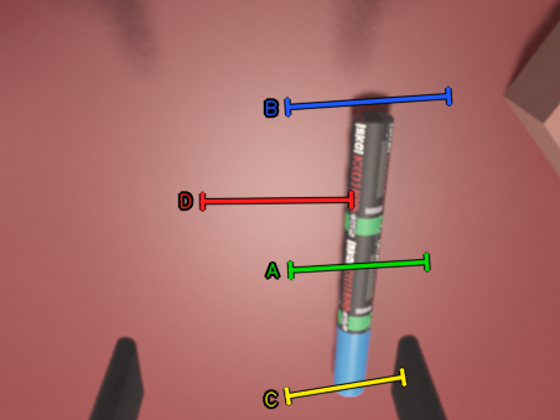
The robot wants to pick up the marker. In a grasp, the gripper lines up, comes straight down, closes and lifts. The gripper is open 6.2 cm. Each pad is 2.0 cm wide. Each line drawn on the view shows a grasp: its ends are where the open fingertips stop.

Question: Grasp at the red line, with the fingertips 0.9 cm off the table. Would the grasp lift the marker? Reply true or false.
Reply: false
